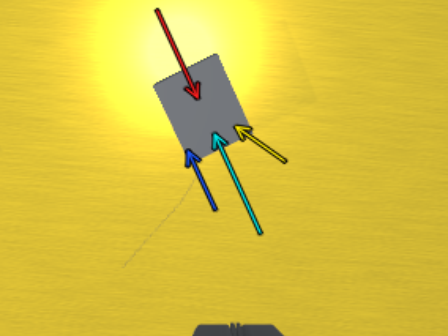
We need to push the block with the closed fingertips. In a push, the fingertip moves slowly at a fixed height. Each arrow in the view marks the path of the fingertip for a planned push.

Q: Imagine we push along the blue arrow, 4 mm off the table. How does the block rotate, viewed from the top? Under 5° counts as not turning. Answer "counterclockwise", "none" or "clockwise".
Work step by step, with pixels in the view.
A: The push goes from (215, 209) to (188, 151).
In the view, it goes mostly up.
The center of mass is at (202, 108).
The push's line passes left of the center of mass.
Pushing up, left of the center of mass, turns it clockwise.
Answer: clockwise
